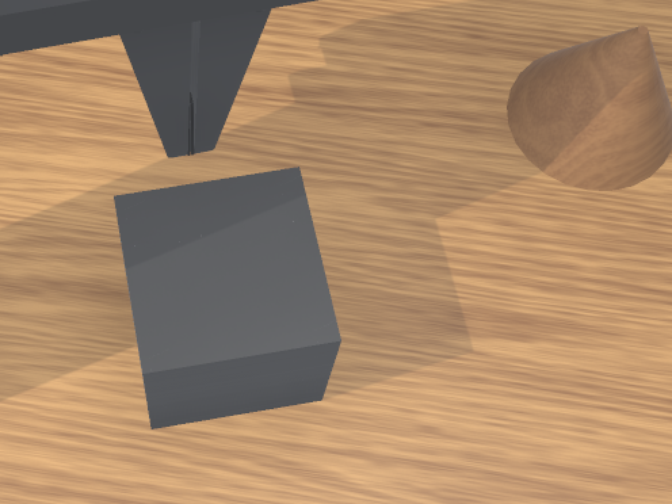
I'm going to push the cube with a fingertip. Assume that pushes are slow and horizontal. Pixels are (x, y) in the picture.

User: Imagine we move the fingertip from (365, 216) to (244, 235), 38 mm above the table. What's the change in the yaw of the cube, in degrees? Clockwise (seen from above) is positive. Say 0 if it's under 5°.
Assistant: -24
